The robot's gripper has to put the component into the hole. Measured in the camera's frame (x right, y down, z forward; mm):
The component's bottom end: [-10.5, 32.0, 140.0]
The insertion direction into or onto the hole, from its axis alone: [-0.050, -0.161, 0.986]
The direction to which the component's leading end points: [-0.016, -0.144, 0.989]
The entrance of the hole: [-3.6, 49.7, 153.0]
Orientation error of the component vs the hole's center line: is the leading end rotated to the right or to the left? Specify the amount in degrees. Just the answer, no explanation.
right, 2°

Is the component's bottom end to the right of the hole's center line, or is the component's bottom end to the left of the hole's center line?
left

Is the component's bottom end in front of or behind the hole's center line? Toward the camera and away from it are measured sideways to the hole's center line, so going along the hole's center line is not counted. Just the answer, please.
in front

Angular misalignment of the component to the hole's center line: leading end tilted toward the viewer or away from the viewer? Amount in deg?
away, 1°
